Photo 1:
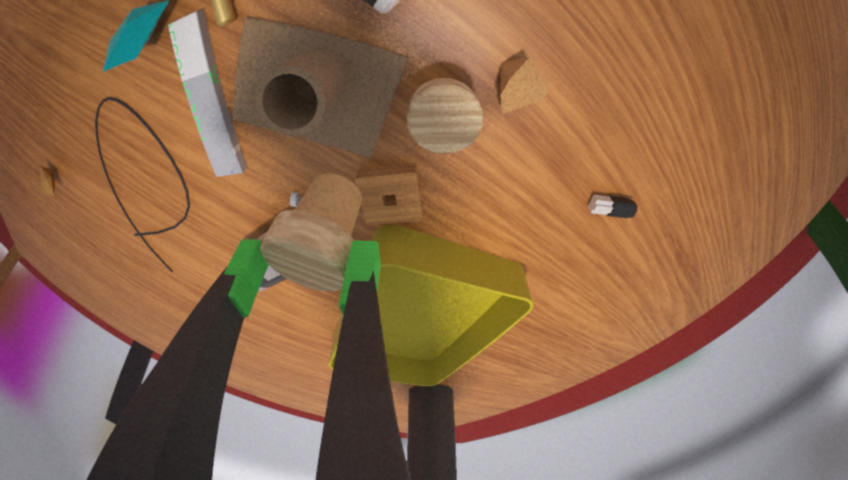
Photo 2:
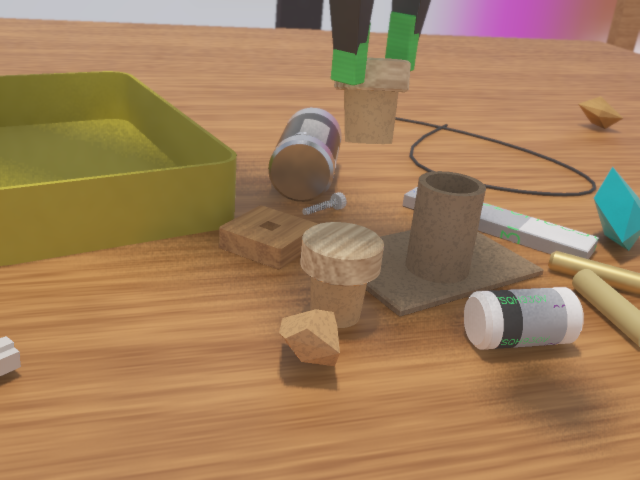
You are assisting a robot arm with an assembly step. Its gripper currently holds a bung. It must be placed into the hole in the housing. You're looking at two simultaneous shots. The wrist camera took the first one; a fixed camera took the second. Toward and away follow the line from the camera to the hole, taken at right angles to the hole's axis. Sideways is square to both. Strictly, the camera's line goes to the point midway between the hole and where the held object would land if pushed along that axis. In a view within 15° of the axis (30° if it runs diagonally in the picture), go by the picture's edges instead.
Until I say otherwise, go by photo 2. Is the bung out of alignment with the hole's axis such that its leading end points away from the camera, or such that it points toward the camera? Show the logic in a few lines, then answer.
If it were straight, the bung would be seen about 72° from end-on
It's seen about 87° from end-on
Its tail end leans 87 - 72 = 15° away from the camera, so its leading end points toward the camera
So: Toward
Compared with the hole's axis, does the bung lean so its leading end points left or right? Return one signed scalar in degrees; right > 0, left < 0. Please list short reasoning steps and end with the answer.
Leading end at (368, 142)
30 mm back along its center line: (372, 75)
If it were straight, that would be at (376, 77)
The difference has a component of 5.6 px left
At about 2.25 px/mm, that's 5.6 / 2.25 = 2.5 mm
Its tail end leans asin(2.5 / 30) = 5° that way, so its leading end points right
So: 5
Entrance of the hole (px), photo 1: (289, 102)
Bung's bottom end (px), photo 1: (337, 193)
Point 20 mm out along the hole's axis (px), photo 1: (268, 121)
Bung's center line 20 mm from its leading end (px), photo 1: (318, 231)
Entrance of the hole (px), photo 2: (452, 183)
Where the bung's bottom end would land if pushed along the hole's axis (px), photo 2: (364, 171)
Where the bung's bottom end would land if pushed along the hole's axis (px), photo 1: (343, 174)
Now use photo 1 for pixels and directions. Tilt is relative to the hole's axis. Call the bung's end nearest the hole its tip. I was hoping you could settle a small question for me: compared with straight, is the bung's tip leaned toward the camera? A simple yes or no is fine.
Yes
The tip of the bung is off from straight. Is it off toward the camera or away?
toward
